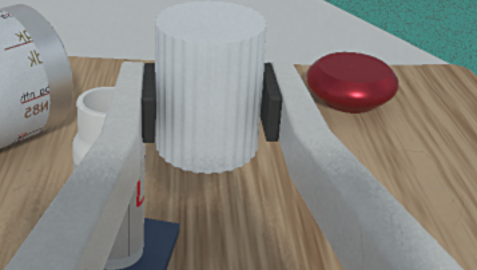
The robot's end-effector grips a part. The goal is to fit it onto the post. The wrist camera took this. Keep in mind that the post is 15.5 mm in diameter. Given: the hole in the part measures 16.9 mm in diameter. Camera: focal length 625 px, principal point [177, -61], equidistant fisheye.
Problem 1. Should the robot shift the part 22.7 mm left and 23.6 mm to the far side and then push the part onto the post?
Yes. It's already straight, so go ahead.
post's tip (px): [108, 100]
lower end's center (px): [206, 143]
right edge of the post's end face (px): [139, 101]
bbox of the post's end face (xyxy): [77, 86, 139, 115]
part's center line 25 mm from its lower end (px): [210, 36]
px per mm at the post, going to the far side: 1.9
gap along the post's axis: 3.0 mm
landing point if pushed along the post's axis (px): [206, 155]
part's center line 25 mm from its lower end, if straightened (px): [213, 35]
